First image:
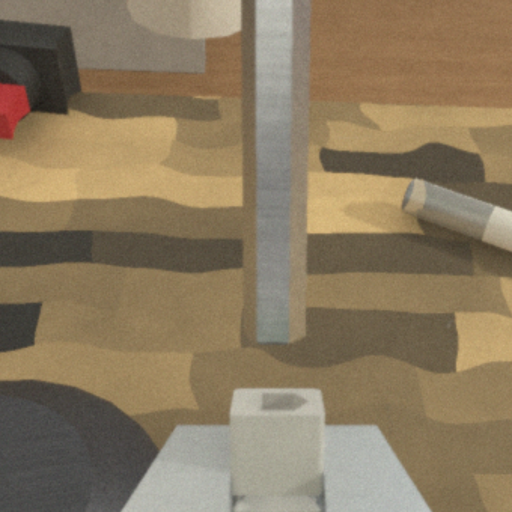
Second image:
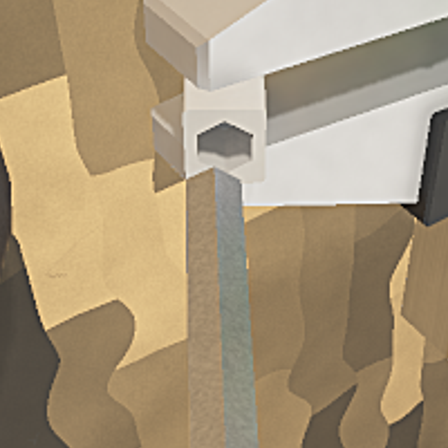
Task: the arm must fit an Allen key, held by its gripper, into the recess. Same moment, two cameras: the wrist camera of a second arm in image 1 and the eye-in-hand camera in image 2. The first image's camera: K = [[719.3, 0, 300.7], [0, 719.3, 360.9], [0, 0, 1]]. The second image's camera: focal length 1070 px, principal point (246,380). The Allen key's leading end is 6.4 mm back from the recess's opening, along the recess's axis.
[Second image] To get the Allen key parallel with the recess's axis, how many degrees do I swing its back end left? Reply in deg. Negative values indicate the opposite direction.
1
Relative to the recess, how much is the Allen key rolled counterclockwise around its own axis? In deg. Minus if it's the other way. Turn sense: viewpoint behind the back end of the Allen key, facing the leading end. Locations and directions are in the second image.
-3
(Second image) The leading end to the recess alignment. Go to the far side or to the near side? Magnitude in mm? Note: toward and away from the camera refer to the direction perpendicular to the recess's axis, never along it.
0 mm
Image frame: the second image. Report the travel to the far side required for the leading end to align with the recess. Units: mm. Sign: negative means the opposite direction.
0
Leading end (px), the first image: (274,338)
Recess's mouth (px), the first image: (277,401)
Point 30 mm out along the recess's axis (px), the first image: (278,96)
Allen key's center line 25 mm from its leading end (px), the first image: (275,81)
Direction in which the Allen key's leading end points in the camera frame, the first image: [-0.01, 0.96, 0.29]
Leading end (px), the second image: (213,189)
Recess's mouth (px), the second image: (224,147)
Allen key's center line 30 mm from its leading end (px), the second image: (221,419)
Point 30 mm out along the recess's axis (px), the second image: (228,359)
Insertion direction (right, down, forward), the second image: [-0.02, -0.76, 0.65]
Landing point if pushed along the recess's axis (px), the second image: (212,150)
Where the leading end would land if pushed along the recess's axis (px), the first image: (274,397)
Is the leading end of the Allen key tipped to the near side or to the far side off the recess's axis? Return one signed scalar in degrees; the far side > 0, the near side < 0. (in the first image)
1
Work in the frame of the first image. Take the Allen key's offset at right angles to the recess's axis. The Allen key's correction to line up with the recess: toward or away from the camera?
Toward
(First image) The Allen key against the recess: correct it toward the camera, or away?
toward the camera
